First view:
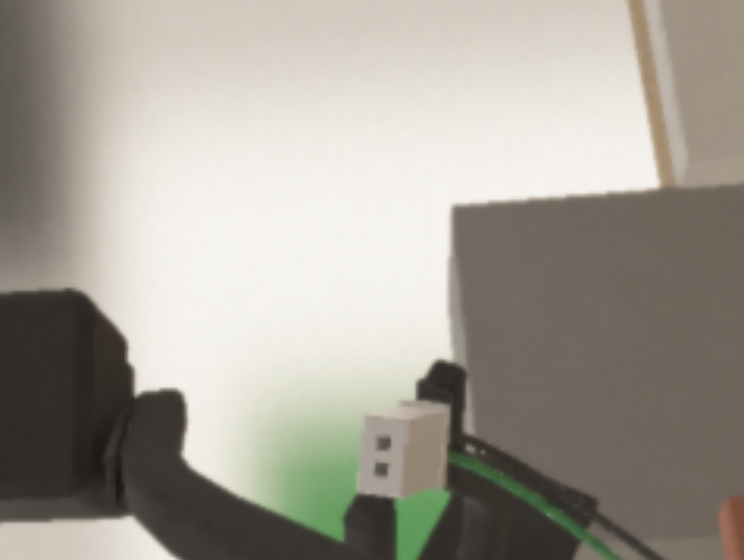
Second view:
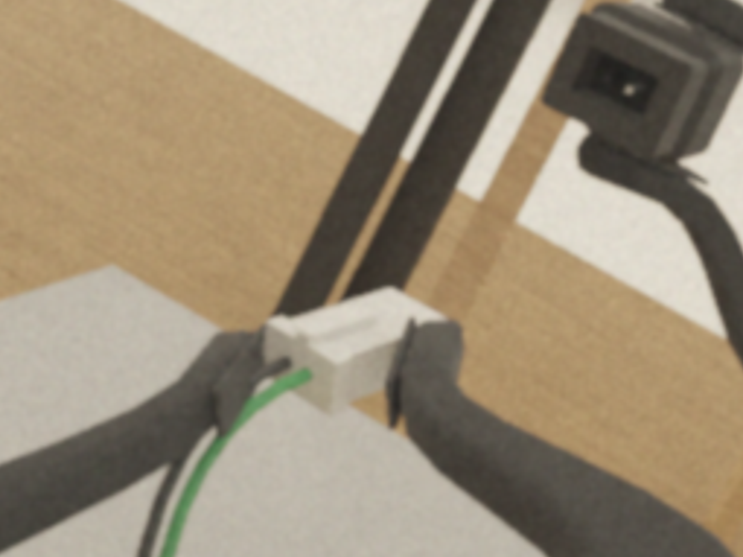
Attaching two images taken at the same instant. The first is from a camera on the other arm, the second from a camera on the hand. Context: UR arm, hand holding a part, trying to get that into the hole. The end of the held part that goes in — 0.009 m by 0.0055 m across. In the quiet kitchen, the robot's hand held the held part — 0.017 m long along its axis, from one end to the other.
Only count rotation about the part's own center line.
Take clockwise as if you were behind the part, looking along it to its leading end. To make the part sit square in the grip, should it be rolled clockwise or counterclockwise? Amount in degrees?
counterclockwise, 16.5 degrees
